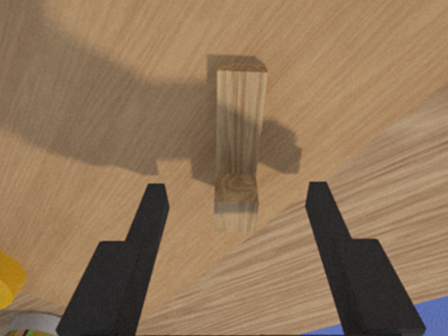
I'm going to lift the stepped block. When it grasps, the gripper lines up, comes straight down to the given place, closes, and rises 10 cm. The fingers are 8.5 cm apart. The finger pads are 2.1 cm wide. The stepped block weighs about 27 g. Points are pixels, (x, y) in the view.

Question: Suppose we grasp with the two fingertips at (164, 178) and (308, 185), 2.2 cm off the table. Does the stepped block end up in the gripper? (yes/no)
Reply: yes
